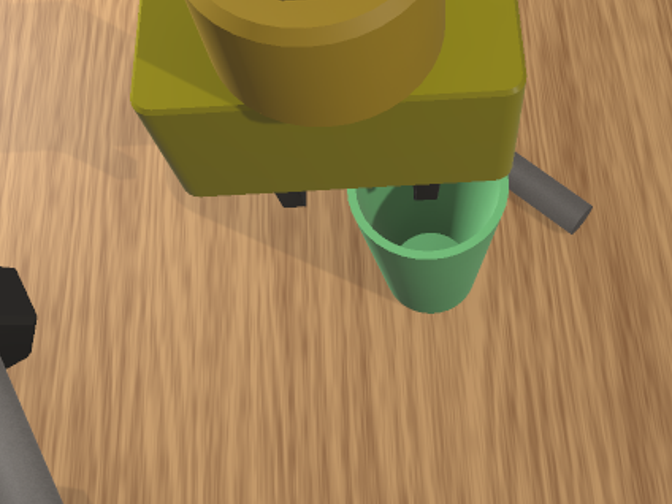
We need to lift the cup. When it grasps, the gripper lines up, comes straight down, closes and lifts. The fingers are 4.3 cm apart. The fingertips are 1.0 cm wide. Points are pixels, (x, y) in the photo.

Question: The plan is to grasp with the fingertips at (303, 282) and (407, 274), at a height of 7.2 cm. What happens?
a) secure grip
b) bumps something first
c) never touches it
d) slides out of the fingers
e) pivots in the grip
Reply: b
